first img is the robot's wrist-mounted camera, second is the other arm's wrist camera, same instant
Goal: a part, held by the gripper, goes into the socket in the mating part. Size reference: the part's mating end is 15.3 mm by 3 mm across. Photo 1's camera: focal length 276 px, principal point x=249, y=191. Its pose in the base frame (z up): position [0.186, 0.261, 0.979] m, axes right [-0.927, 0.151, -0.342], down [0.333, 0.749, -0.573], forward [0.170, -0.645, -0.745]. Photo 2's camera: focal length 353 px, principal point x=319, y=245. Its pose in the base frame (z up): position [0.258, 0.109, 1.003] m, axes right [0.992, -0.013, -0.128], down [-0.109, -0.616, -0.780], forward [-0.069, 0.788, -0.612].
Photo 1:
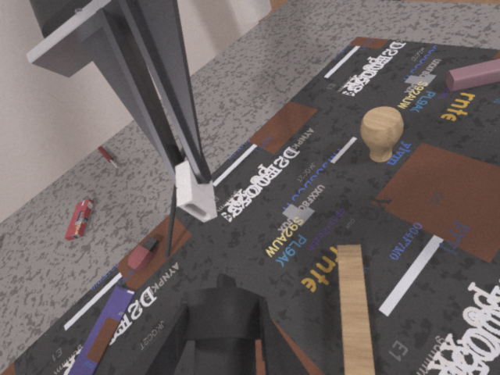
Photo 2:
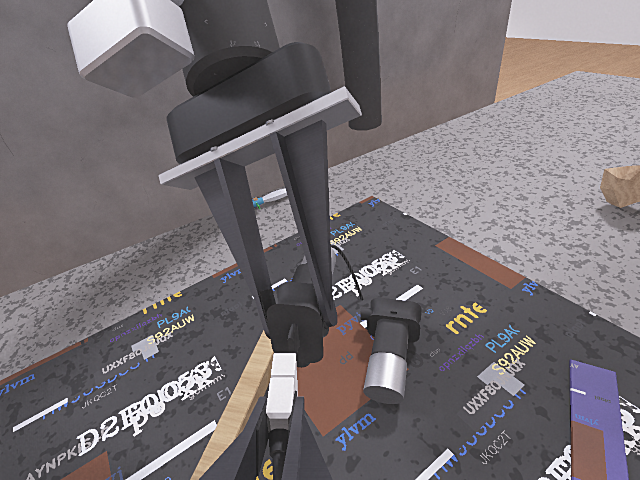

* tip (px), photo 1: x=227, y=276
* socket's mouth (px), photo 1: x=198, y=211
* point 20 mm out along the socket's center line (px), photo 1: x=202, y=252
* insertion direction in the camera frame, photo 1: [-0.18, -0.80, 0.57]
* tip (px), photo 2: x=291, y=348
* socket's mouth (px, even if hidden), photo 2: x=286, y=371
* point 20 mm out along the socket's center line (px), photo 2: x=290, y=331
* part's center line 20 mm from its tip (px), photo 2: x=301, y=318
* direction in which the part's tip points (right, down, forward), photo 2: [-0.18, 0.52, -0.84]
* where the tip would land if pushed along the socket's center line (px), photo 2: x=286, y=400
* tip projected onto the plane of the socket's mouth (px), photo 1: x=219, y=225
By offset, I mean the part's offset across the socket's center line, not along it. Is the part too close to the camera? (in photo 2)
No.
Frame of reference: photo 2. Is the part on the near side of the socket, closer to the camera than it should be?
No
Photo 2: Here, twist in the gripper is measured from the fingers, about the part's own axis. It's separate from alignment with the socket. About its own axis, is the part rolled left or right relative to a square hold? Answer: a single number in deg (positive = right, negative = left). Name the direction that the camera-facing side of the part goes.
23
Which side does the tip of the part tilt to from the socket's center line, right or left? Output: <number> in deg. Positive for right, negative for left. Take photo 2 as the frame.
-10
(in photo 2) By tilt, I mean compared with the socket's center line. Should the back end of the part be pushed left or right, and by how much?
Left, 10°
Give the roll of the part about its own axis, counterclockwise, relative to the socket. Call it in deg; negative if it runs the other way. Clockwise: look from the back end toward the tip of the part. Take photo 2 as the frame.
-3
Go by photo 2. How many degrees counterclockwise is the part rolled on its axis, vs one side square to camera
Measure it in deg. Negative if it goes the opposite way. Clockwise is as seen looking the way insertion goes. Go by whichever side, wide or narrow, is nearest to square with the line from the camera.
-17
